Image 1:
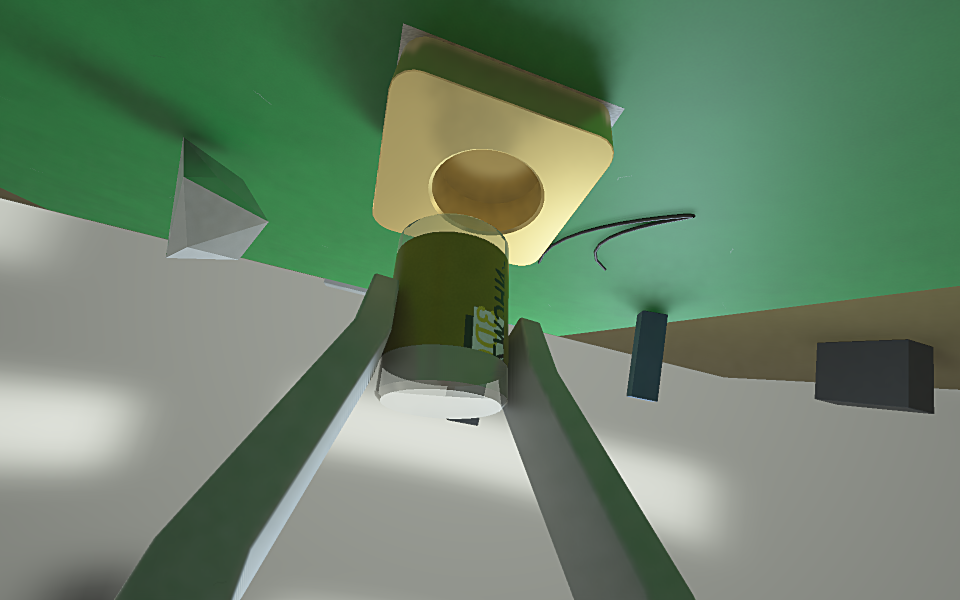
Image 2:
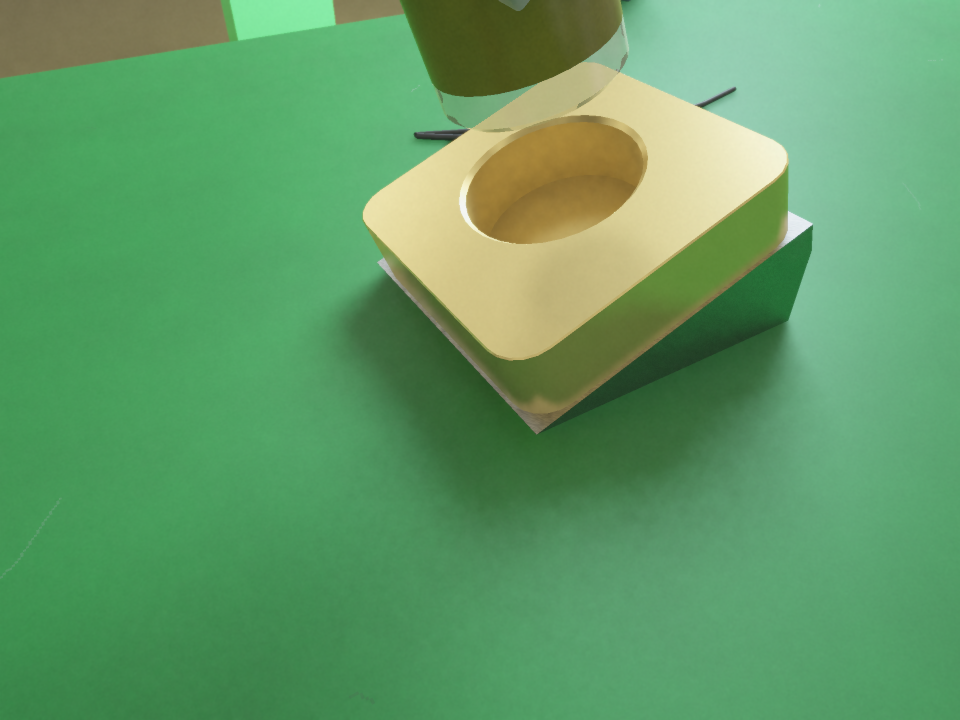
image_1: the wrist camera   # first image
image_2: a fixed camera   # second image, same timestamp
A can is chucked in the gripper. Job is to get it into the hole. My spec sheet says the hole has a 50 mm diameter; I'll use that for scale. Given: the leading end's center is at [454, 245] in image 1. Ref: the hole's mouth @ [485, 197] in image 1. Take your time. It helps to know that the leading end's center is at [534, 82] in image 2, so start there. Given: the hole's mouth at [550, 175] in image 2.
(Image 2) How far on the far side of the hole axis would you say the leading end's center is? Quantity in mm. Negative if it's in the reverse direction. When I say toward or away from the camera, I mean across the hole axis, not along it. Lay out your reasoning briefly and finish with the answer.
Image 2: leading end at [534, 82], hole at [550, 175]
Image 1: leading end at [454, 245], hole at [485, 197]
Let g be the gap along the axis, d the offset away from image 2's camera, and s the offset to the right in image 2
s ≈ 2.8 mm
In image 2 it looks 20.7 mm out along the axis: 0.81 g + 0.59 d - 0.01 s = 20.7
In image 1 it looks -9.9 mm across the axis (right is positive): 0.77 d - 0.63 s = -9.9
Solving: g = 33.3 mm, d = -10.6 mm
Answer: -10.6

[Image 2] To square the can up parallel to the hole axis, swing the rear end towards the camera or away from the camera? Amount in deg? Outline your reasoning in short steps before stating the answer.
If it were straight, the can would be seen about 60° from end-on
It's seen about 66° from end-on
Its rear end leans 66 - 60 = 6° away from the camera, so its leading end points towards the camera
Answer: 6 deg towards
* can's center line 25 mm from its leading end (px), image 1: [449, 300]
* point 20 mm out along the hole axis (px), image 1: [481, 230]
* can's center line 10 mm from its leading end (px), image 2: [522, 40]
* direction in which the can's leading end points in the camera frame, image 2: [0.32, 0.66, 0.68]
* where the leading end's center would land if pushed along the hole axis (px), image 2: [567, 195]
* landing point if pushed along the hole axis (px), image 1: [464, 186]

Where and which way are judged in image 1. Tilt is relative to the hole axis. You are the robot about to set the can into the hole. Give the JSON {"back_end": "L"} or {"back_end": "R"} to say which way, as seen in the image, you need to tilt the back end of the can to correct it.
{"back_end": "L"}

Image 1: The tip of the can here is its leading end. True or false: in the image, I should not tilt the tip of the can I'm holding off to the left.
True
